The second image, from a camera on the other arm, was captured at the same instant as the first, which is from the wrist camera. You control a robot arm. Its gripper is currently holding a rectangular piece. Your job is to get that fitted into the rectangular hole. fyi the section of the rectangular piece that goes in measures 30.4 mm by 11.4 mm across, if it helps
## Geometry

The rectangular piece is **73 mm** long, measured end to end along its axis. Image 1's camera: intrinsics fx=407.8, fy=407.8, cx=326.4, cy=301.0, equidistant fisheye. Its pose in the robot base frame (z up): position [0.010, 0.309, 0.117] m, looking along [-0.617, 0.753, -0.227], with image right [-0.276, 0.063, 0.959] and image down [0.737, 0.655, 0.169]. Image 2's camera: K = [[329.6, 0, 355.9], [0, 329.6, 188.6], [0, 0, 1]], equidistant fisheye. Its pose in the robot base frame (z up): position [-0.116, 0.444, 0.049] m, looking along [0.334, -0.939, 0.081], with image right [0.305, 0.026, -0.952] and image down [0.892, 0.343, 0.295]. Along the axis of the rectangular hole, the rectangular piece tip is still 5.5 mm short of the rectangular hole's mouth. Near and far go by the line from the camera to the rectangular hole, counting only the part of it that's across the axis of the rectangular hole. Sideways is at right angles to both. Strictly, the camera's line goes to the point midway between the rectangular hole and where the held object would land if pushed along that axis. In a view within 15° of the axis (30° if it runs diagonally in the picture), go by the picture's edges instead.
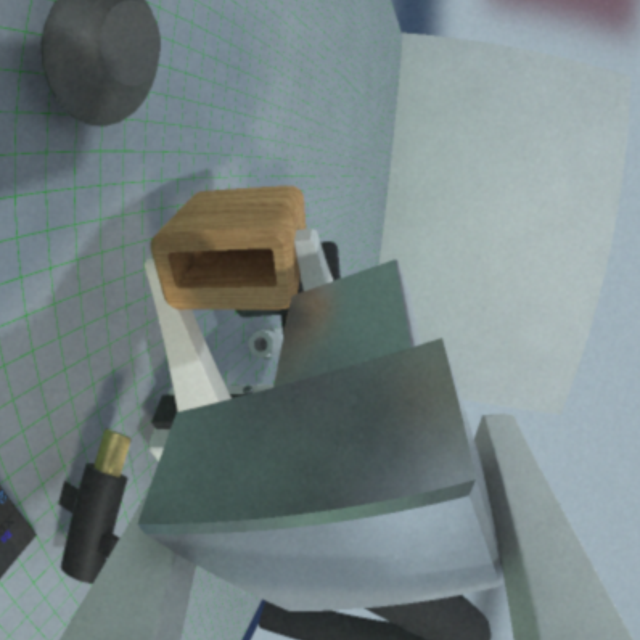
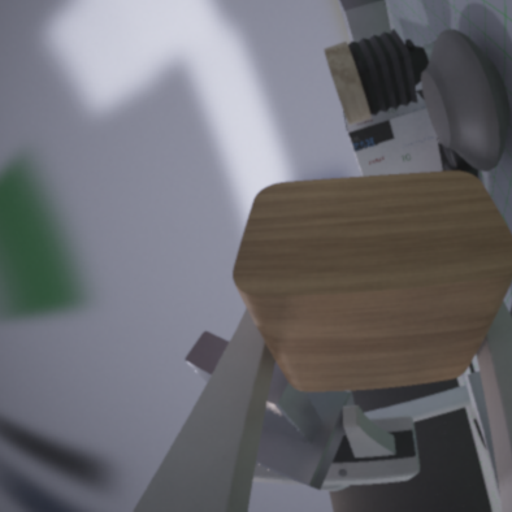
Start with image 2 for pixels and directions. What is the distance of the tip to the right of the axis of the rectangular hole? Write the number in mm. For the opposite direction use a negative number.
-35.4
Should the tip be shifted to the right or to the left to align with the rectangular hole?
Right
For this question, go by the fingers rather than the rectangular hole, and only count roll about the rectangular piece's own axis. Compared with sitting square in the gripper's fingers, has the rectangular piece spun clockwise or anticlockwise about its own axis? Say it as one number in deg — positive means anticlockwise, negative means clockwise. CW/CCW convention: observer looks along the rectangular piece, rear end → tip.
22
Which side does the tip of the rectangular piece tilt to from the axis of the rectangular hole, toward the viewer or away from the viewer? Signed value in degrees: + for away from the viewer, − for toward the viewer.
1
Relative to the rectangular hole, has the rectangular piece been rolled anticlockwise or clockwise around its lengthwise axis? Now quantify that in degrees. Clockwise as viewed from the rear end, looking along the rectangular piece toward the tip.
Anticlockwise, 22°
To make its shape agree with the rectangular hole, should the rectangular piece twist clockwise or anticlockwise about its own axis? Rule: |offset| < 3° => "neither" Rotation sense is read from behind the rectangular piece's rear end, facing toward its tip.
Clockwise
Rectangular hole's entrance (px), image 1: x=221, y=269
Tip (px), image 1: x=350, y=294
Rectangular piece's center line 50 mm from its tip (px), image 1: x=349, y=455
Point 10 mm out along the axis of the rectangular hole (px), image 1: x=211, y=287
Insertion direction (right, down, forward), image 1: [0.04, -0.55, 0.83]
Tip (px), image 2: x=236, y=365
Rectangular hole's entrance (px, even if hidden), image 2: x=372, y=335
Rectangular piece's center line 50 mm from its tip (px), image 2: x=280, y=418
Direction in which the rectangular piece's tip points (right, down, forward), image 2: [-0.05, -0.82, -0.57]
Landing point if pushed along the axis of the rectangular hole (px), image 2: x=229, y=356
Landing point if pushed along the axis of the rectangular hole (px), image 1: x=350, y=284
